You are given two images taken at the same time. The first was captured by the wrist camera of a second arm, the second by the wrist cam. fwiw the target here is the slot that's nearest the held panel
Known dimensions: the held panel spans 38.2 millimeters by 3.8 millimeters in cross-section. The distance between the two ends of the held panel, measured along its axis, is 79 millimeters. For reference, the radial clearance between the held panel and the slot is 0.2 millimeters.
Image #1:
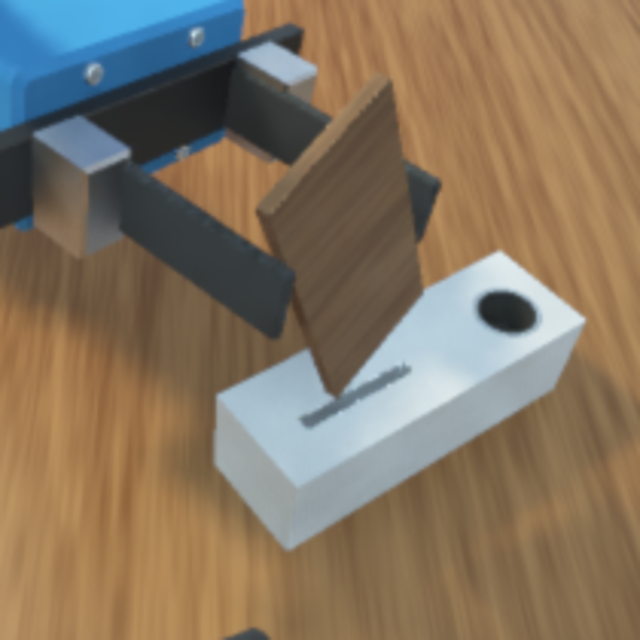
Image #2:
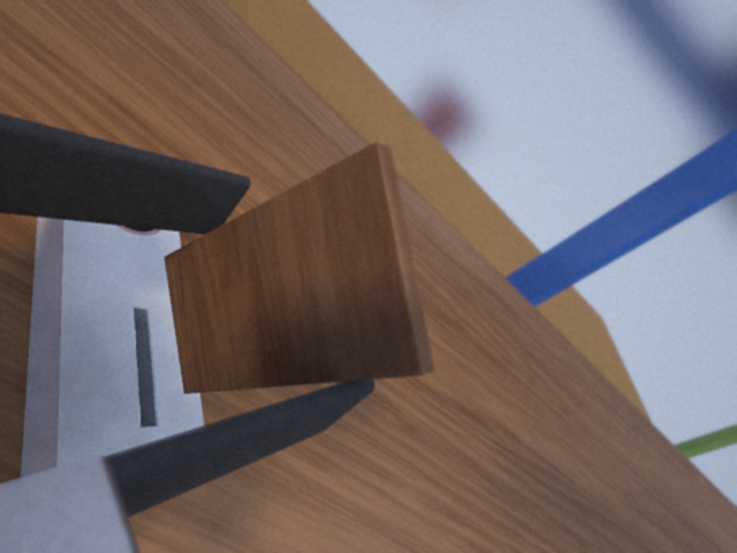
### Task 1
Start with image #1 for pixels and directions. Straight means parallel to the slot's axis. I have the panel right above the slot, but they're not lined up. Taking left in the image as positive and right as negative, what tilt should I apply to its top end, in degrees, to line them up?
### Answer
-13°

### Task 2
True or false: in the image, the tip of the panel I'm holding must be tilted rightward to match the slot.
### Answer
False

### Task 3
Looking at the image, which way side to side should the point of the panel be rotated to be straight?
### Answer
Left

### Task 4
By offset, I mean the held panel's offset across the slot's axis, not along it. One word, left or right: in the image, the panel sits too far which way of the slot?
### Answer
right

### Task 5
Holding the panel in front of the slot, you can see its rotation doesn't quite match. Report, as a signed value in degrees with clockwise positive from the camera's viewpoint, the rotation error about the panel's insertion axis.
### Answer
-12 degrees

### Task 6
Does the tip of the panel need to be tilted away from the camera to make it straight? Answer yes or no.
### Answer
no

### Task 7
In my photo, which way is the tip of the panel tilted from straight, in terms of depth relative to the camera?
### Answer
Away from the camera

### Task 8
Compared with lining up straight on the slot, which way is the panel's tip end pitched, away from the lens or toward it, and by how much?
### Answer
Away from the lens, 16°

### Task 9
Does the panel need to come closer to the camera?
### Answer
Yes.

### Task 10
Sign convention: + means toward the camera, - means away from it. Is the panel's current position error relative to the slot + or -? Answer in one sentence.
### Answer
The error is -.

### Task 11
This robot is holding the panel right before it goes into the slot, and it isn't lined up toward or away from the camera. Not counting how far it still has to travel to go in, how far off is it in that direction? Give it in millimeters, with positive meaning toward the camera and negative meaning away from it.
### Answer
-0.6 mm
